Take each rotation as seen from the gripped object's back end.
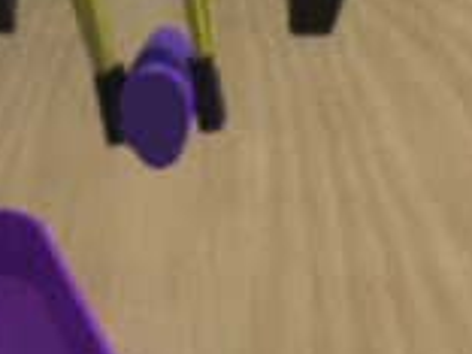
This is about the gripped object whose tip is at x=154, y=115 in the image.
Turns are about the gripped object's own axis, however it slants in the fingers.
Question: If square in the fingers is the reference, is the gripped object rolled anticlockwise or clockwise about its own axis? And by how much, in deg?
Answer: Anticlockwise, 9°

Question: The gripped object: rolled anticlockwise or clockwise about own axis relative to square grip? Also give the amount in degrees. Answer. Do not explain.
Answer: Anticlockwise, 9°
